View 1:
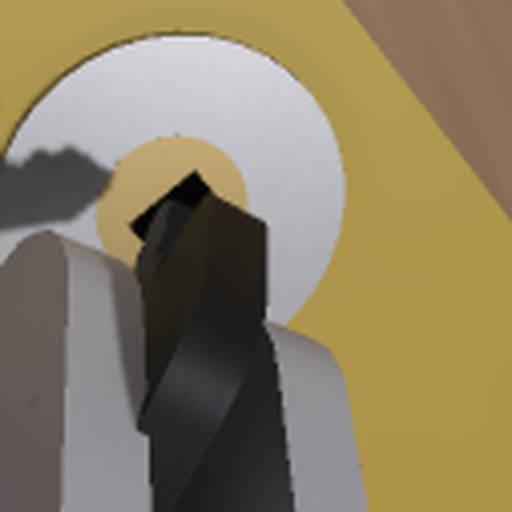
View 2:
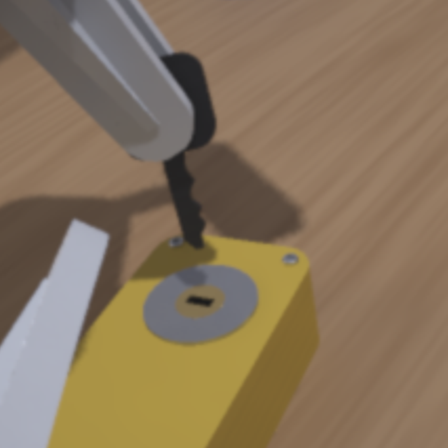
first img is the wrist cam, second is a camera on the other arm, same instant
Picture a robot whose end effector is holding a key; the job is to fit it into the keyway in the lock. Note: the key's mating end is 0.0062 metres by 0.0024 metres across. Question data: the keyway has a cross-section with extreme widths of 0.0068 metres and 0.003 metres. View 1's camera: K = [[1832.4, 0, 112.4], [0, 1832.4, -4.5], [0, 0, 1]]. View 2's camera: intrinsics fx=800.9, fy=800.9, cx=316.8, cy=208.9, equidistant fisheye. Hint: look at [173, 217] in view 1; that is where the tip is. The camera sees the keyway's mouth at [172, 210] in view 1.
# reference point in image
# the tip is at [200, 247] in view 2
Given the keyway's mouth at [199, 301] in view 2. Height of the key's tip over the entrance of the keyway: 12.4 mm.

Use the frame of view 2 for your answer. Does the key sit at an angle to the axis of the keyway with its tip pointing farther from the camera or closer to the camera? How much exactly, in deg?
17° closer
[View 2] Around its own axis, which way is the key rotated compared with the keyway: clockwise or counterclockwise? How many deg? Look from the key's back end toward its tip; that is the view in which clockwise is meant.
25° counterclockwise
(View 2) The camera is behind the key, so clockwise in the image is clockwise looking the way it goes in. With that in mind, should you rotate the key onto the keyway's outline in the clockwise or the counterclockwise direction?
Rotate it in the clockwise direction.
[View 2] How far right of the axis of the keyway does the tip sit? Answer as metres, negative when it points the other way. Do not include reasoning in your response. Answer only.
0.0032
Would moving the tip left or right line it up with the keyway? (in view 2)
Left
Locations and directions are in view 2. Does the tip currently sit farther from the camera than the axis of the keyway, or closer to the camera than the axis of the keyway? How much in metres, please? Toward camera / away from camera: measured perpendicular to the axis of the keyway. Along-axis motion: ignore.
0.0041 m farther
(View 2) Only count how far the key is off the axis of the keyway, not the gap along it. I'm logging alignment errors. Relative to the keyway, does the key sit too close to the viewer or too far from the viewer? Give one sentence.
It sits too far from the viewer.
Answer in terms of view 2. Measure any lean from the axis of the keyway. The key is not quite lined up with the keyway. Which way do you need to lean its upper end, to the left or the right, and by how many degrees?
To the right, 2°
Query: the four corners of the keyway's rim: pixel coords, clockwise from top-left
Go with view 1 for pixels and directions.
[126, 225], [194, 168], [217, 195], [149, 251]
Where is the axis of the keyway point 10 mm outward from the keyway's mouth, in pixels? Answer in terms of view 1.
[205, 258]
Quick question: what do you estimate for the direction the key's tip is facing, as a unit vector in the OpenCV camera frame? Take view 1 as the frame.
[0.08, -0.20, 0.98]
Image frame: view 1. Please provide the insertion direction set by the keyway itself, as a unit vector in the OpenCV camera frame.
[-0.21, -0.24, 0.95]
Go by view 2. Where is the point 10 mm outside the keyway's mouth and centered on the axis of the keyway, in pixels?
[191, 268]
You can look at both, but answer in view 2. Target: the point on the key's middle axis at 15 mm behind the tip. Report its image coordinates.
[183, 187]
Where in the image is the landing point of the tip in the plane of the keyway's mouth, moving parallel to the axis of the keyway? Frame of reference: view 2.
[210, 287]
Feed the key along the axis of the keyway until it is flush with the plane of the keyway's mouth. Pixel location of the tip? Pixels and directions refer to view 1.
[134, 161]
